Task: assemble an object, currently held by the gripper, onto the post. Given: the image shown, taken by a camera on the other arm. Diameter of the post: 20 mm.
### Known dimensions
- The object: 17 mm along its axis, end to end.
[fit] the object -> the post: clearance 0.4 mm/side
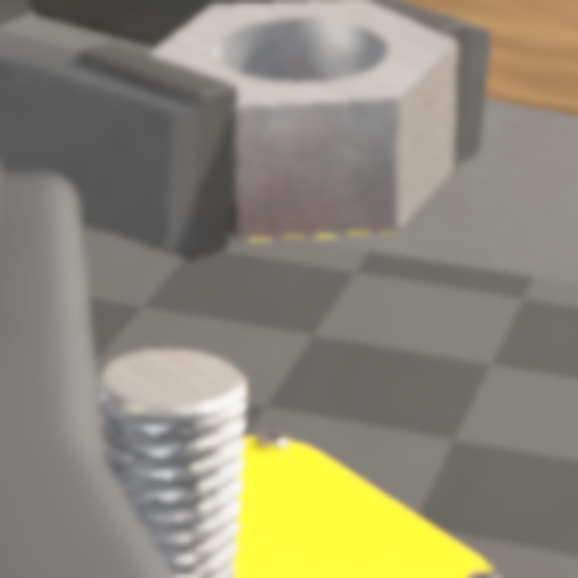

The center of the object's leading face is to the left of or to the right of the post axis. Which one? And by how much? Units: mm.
right, 14.8 mm

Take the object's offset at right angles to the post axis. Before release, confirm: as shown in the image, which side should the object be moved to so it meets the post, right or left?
Left

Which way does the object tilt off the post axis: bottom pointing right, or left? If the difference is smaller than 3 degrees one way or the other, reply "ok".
right

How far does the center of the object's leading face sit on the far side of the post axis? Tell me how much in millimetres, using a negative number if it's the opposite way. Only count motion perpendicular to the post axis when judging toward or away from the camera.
-13.6

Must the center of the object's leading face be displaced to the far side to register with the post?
yes

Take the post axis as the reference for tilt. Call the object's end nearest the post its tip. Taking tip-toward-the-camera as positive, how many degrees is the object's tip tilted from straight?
-4.7 degrees

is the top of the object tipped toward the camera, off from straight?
yes
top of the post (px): [172, 377]
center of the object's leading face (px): [302, 180]
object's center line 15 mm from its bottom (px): [301, 65]
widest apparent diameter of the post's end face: 137 px
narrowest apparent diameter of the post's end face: 57 px
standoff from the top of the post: 33.6 mm
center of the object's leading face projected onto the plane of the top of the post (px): [284, 429]
